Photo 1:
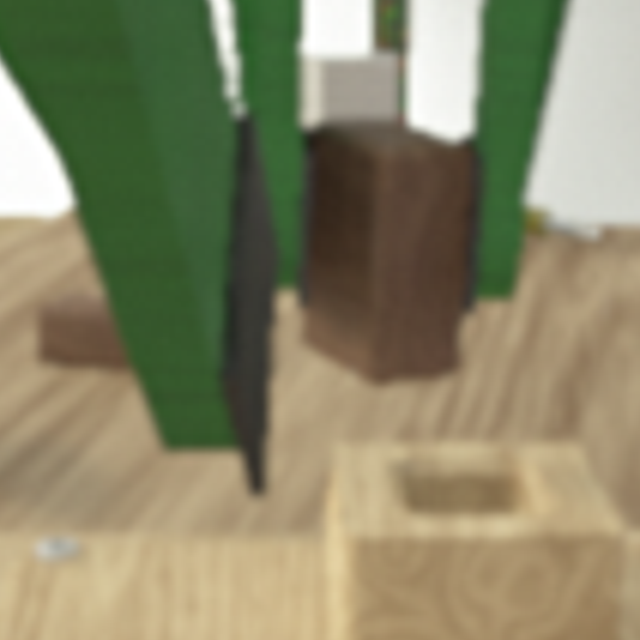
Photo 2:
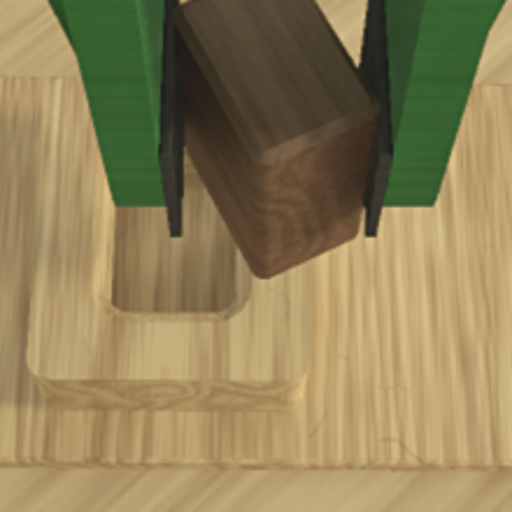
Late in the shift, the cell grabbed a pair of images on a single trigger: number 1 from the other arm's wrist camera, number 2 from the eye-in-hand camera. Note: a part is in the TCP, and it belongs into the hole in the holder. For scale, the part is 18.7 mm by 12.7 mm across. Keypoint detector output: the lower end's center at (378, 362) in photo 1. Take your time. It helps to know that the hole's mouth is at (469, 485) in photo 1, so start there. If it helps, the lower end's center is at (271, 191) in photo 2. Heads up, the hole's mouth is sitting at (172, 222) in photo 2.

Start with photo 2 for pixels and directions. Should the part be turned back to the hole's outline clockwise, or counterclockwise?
clockwise
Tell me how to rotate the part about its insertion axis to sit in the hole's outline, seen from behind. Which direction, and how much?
Clockwise, 27 degrees
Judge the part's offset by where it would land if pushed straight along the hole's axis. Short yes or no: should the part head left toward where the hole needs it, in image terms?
Yes
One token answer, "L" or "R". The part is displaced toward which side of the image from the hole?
R
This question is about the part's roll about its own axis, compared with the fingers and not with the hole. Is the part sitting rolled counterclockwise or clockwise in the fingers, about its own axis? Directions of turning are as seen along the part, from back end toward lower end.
Counterclockwise
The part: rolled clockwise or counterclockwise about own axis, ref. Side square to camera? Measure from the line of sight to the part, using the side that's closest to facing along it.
Counterclockwise
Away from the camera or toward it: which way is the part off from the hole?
toward
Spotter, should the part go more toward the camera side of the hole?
No
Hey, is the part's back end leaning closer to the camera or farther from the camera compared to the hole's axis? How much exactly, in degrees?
Farther, 4°
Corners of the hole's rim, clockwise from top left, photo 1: (399, 460), (521, 460), (544, 512), (411, 512)
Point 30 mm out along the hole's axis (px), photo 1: (476, 240)
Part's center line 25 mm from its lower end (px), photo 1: (389, 154)
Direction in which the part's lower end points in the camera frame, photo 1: [-0.07, 0.95, 0.32]
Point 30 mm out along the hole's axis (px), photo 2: (164, 111)
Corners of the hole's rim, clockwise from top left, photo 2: (111, 139), (238, 141), (237, 309), (103, 307)
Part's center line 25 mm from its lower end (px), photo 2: (274, 70)
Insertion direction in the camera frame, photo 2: [-0.03, 0.39, 0.92]
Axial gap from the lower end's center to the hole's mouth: 15 mm
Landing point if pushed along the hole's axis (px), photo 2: (266, 239)
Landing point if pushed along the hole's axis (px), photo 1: (376, 480)
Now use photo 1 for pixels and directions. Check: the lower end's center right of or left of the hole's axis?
Left
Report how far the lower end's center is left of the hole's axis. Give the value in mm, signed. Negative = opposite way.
11
